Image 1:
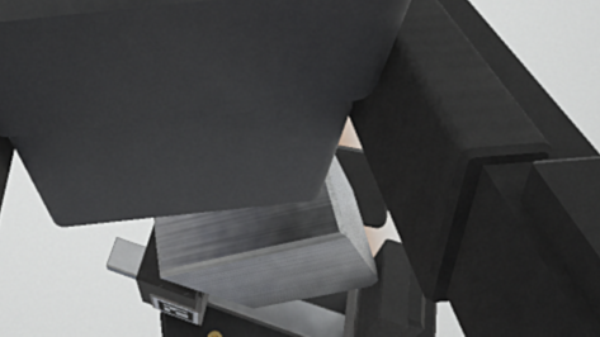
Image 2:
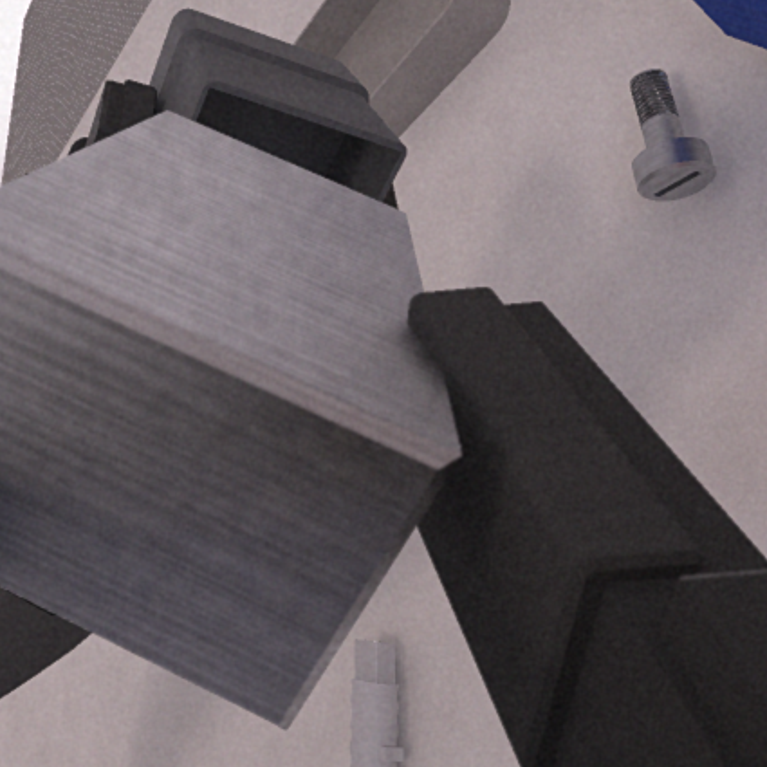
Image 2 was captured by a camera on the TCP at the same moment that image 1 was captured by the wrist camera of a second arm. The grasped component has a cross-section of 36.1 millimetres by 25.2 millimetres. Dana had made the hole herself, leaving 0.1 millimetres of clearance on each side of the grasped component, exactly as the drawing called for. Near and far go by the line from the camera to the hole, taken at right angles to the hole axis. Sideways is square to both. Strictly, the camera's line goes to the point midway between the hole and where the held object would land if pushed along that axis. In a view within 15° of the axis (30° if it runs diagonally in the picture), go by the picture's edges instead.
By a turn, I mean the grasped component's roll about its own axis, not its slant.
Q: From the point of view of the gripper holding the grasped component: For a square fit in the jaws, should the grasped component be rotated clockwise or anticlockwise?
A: Anticlockwise
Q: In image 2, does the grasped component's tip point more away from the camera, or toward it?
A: Away
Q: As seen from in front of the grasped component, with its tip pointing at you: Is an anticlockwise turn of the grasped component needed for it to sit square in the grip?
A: No
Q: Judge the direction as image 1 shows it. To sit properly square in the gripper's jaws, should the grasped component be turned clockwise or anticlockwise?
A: Clockwise
